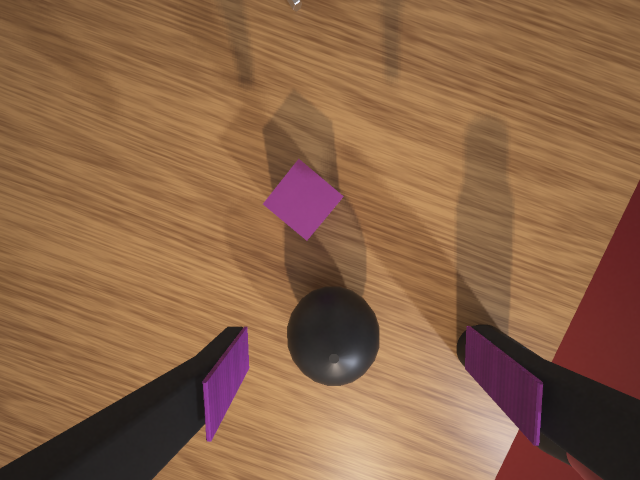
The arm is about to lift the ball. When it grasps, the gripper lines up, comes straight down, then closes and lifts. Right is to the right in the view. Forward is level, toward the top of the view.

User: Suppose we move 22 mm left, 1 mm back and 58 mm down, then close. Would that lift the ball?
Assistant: No.

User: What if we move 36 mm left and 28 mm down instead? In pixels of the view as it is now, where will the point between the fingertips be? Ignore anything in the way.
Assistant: [278, 317]

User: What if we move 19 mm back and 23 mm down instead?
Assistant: [349, 360]
